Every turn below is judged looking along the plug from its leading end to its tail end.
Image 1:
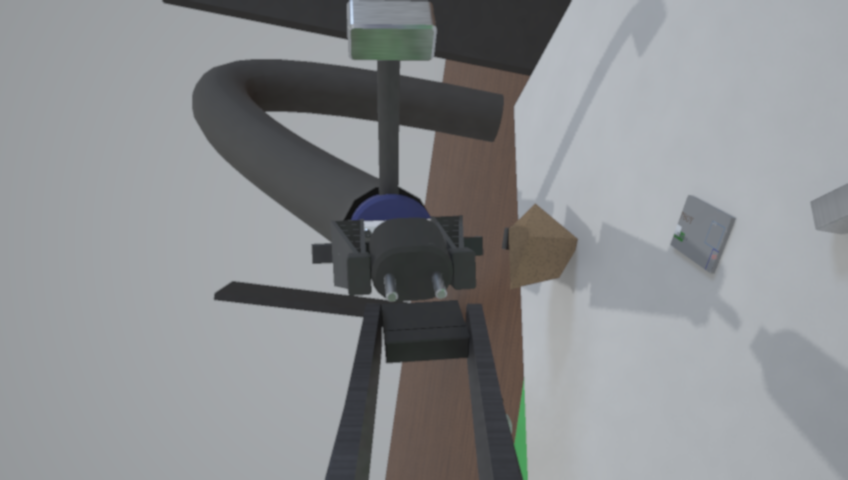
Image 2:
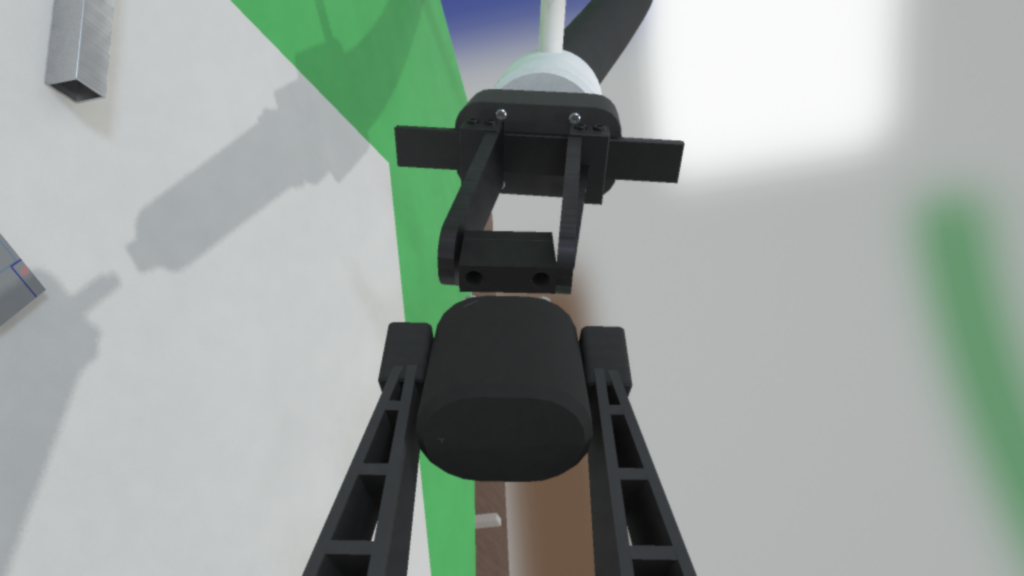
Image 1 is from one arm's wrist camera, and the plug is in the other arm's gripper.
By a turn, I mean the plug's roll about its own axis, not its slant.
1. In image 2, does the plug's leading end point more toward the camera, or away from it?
Away

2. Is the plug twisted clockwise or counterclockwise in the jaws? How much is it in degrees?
0°
